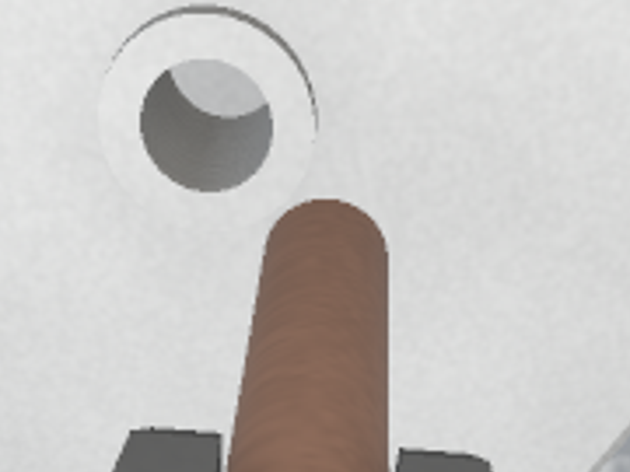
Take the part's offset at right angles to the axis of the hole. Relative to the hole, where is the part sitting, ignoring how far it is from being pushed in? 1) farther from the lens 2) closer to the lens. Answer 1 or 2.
1
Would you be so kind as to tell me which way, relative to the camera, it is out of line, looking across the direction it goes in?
Away from the camera
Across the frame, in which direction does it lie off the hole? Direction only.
right
